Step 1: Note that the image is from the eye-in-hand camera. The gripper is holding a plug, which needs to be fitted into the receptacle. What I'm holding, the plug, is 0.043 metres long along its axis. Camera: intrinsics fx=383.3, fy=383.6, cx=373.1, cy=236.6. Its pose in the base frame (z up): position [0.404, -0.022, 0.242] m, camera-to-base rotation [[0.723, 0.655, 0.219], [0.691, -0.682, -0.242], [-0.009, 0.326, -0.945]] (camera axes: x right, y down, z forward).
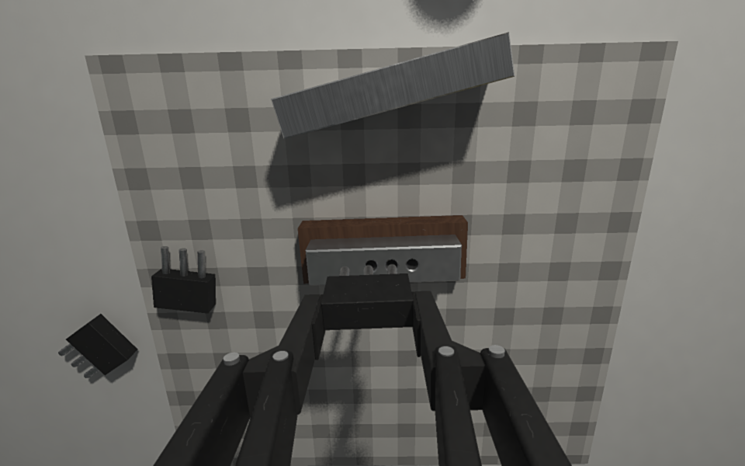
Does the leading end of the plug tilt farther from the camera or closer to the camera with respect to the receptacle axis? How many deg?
Closer, 2°
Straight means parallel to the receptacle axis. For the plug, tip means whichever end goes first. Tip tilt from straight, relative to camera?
2° toward the camera.
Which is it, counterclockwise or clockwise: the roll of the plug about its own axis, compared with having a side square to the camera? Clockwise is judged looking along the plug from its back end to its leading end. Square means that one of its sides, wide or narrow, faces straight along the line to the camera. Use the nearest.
Counterclockwise
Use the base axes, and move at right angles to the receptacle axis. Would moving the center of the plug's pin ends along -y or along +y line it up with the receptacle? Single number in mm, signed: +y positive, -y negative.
2.3
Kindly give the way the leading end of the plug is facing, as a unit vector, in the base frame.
[-0.04, 0.02, -1.00]
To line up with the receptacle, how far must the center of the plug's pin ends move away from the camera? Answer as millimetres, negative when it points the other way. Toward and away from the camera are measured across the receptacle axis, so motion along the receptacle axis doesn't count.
9.5
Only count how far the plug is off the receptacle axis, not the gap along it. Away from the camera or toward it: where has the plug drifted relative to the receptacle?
Toward it
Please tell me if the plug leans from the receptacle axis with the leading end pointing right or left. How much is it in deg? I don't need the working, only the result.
Left, 1°
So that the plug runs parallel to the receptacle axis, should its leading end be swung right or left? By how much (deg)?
Right, 1°
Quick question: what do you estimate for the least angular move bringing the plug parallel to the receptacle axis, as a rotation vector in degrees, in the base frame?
[-1, -2, 0]
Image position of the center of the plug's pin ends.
(368, 269)
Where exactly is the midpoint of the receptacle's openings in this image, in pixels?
(391, 265)
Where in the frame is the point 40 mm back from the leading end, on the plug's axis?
(367, 312)
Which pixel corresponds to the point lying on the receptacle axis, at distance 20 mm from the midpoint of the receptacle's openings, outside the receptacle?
(393, 280)
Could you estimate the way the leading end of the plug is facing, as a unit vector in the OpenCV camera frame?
[-0.01, -0.37, 0.93]
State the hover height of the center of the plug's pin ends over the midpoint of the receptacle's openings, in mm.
26.4 mm
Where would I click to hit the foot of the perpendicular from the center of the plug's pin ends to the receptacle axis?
(393, 285)
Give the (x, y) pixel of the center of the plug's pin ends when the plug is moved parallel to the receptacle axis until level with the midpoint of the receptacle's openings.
(369, 250)
